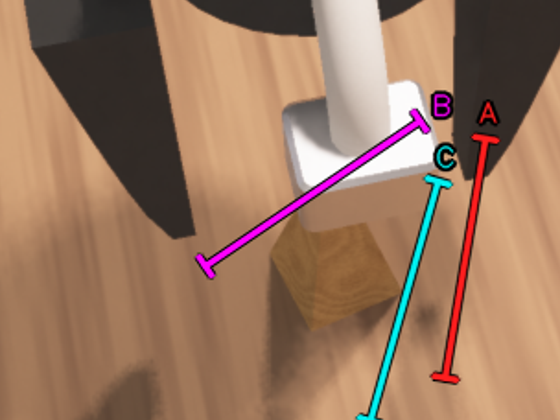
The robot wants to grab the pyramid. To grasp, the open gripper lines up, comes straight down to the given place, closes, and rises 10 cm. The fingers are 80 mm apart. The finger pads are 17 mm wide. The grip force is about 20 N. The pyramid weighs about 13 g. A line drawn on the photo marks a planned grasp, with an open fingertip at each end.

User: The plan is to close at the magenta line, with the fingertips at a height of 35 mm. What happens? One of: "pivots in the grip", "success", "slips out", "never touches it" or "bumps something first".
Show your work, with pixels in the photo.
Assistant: Open fingertips: [205, 266] and [420, 121]
Way in: clear.
The fingers overlap it by 20 mm from their tips.
Width at the pads: 15 mm
Once gripped, the pads press on it about 15° from head-on.
Weight: about 13 g
Center of mass: [334, 245], 4 mm horizontally from the middle of where it's gripped
The pads can hold that.
Answer: success
